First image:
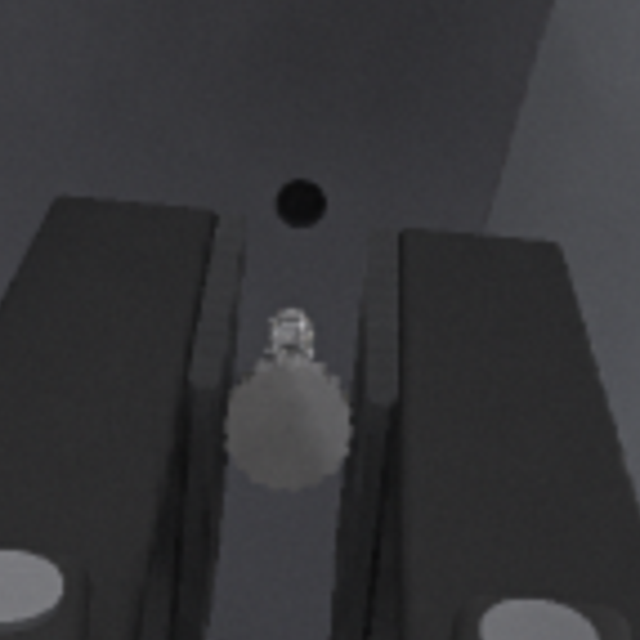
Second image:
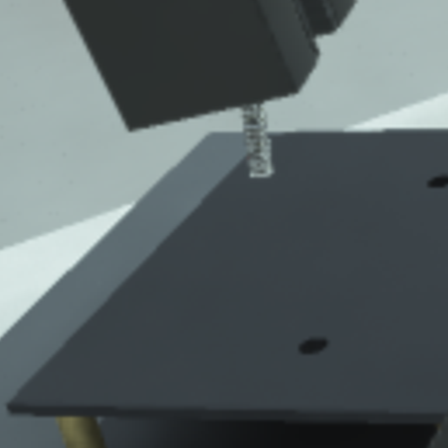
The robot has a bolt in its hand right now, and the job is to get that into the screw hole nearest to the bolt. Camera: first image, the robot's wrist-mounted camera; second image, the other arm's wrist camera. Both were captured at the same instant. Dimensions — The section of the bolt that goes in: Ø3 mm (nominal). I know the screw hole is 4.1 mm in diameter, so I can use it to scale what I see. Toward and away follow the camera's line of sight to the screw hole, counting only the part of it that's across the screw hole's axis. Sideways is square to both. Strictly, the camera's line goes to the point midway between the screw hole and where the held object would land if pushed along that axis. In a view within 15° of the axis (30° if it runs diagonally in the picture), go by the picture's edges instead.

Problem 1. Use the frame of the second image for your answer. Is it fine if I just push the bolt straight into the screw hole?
No. Tilt the bolt's rear end 7° left and 4° to the far side, pivoting on its tip. Then push it straight in.
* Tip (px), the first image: (290, 330)
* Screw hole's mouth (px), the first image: (301, 204)
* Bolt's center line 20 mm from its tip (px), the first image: (288, 410)
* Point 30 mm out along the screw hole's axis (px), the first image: (289, 346)
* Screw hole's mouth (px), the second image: (313, 345)
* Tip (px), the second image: (261, 173)
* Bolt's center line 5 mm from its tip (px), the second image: (256, 138)
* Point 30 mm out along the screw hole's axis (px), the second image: (256, 150)
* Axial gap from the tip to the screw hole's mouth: 0.0267 m
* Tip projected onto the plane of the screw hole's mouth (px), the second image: (312, 346)
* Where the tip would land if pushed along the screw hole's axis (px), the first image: (300, 206)
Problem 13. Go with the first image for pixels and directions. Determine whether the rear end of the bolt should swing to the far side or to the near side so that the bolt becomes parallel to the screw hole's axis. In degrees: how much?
Far side, 8°
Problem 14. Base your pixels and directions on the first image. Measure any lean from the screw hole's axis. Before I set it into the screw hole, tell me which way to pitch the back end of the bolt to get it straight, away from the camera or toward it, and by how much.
Away from the camera by 8°
